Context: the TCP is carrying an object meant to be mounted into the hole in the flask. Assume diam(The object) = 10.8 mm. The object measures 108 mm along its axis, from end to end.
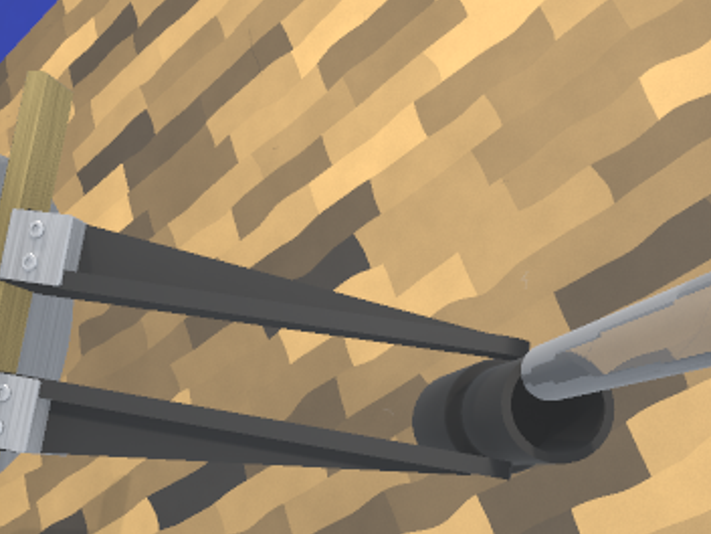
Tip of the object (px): (549, 372)
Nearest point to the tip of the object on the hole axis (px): (558, 406)
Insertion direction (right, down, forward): [-0.03, 0.15, 0.99]
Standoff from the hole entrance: 0 mm
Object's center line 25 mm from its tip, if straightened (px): (598, 358)
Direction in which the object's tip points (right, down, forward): [0.02, 0.15, 0.99]
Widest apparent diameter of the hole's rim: 97 px
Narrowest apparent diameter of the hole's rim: 91 px
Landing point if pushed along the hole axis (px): (548, 372)
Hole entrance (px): (557, 406)
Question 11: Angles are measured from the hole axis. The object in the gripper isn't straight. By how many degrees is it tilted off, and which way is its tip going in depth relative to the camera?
3°, tip away from the camera
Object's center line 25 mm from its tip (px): (590, 358)
